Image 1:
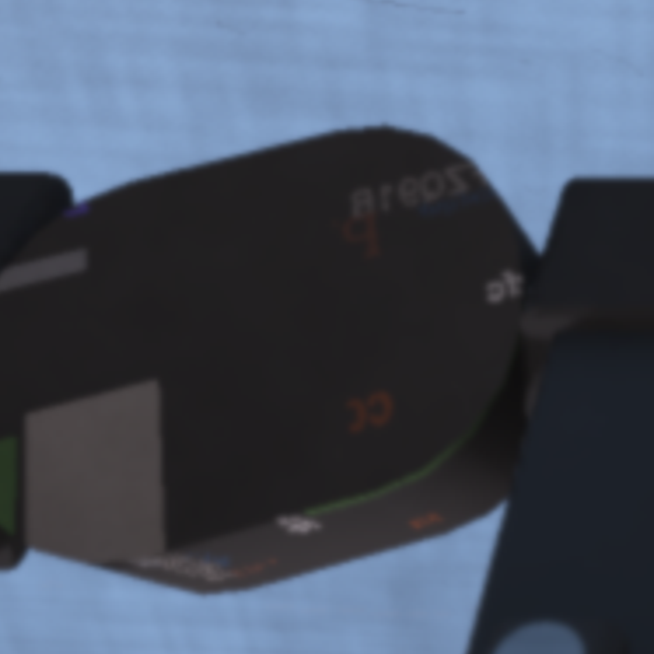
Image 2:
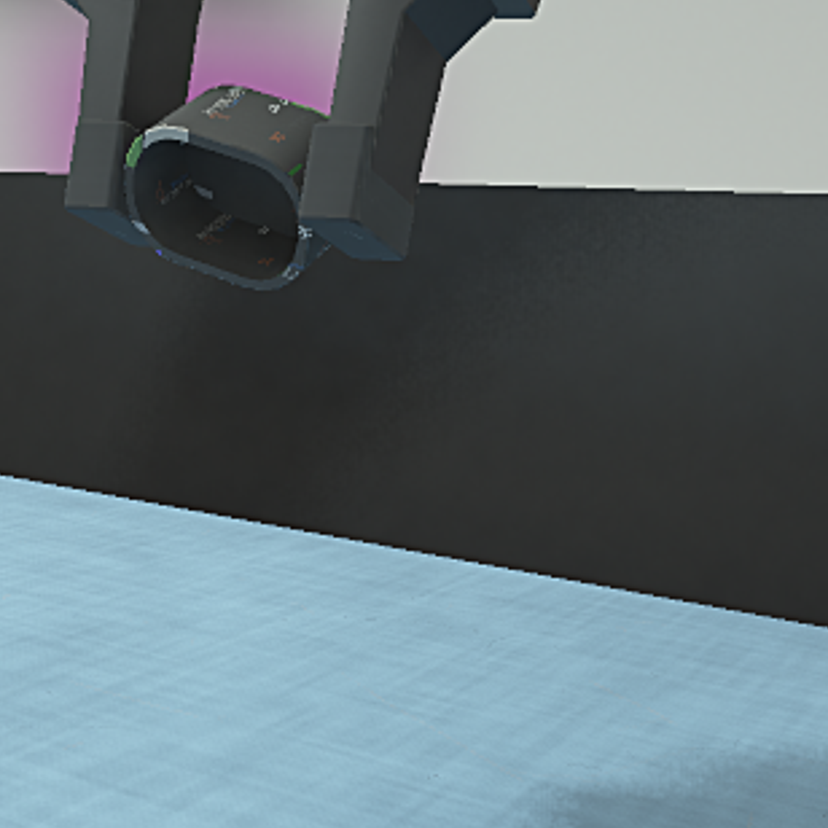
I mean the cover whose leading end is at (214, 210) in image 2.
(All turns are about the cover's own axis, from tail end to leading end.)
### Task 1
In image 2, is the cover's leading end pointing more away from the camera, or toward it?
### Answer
Toward
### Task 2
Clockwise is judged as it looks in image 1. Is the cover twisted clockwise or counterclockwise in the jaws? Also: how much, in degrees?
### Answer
15° counterclockwise
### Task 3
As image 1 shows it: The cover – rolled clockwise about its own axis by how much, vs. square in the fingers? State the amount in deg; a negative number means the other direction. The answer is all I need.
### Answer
-15
